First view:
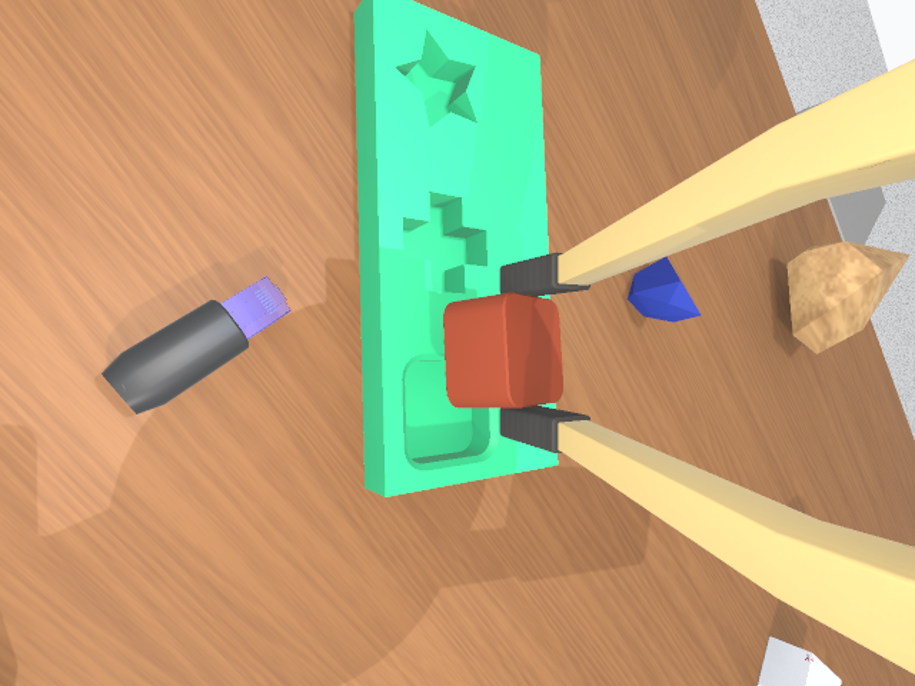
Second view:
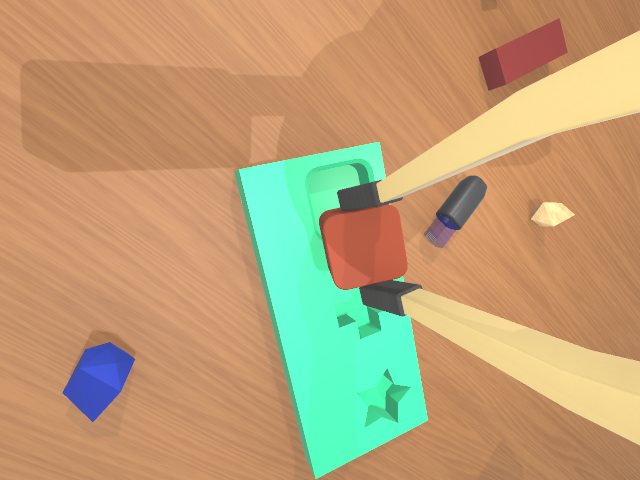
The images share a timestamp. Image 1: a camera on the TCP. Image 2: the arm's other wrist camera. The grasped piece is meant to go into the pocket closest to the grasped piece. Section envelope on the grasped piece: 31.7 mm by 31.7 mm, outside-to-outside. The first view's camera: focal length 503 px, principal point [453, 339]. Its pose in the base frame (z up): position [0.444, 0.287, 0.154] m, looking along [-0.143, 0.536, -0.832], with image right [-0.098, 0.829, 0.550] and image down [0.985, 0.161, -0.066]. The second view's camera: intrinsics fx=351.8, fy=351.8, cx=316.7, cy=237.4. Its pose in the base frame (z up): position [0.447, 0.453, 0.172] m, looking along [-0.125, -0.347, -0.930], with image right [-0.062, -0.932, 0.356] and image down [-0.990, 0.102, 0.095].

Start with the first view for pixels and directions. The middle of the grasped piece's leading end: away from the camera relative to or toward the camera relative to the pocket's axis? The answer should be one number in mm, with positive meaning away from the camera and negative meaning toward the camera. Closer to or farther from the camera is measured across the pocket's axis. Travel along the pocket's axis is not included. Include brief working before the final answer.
The first view: leading end at [476, 354], pocket at [452, 409]
The second view: leading end at [356, 238], pocket at [344, 200]
Let g be the gap along the axis, d the offset away from the first view's camera, and s the offset downward in the first view
s ≈ -17.6 mm
In the first view it looks 5.7 mm out along the axis: 0.55 g + 0.83 d + 0.08 s = 5.7
In the second view it looks 5.5 mm out along the axis: 0.43 g - 0.89 d - 0.15 s = 5.5
Solving: g = 10.3 mm, d = 1.8 mm
Answer: 1.8

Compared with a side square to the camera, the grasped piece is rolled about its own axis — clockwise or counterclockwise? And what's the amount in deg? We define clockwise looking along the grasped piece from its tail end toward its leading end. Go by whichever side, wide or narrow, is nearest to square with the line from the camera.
clockwise, 3°

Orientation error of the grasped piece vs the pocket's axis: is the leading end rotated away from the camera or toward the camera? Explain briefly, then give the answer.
If it were straight, the grasped piece would be seen about 36° from end-on
It's seen about 53° from end-on
Its tail end leans 53 - 36 = 17° away from the camera, so its leading end points toward the camera
Answer: toward

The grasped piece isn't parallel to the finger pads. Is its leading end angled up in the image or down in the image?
down

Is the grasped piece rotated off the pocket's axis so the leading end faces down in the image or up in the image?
down
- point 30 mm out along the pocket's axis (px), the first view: [512, 414]
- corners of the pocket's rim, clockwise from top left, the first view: [407, 360], [490, 358], [494, 454], [410, 466]
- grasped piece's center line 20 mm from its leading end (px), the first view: [531, 350]
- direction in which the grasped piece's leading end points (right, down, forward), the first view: [-0.77, 0.08, 0.63]
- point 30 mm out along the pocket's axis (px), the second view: [376, 200]
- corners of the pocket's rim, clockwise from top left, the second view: [306, 173], [367, 160], [379, 224], [320, 241]
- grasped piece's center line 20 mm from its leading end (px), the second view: [365, 247]
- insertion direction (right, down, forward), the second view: [-0.36, -0.10, 0.93]
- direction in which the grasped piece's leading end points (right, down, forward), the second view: [-0.07, -0.18, 0.98]
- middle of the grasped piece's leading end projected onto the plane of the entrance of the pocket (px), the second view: [346, 236]
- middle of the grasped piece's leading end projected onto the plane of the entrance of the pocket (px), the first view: [457, 355]

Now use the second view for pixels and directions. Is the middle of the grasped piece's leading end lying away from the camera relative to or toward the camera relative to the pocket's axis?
away

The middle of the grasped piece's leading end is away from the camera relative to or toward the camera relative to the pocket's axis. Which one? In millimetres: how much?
away, 3.3 mm
